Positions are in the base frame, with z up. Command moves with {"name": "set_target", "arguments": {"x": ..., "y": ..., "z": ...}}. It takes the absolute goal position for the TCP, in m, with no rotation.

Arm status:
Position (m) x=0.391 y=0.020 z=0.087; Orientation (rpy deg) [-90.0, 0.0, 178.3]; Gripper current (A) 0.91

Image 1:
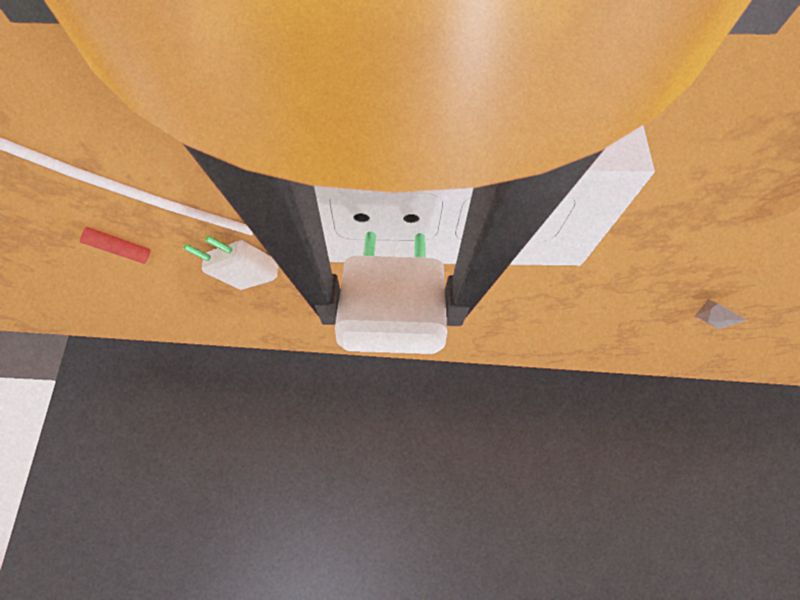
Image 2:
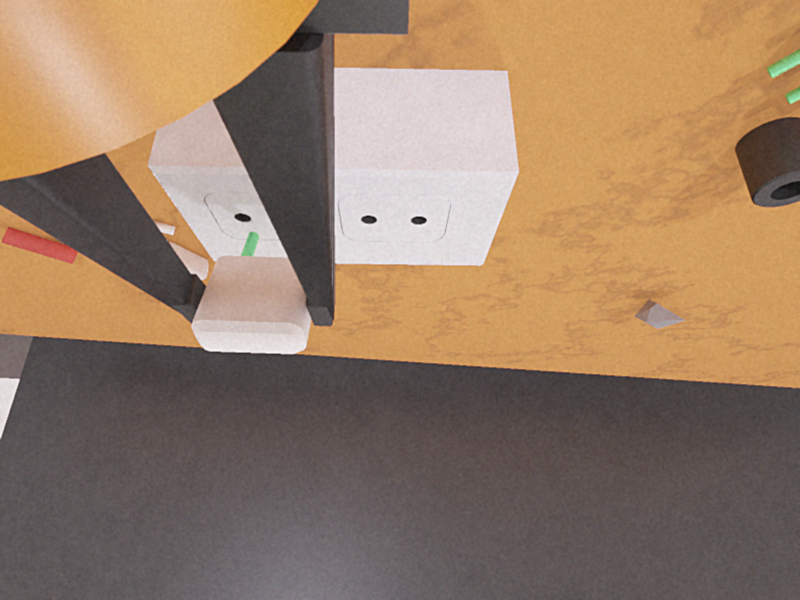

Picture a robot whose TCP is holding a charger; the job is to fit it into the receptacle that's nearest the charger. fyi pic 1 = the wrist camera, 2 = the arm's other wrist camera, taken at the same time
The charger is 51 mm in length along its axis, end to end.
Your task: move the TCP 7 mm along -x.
{"name": "set_target", "arguments": {"x": 0.384, "y": 0.020, "z": 0.087}}
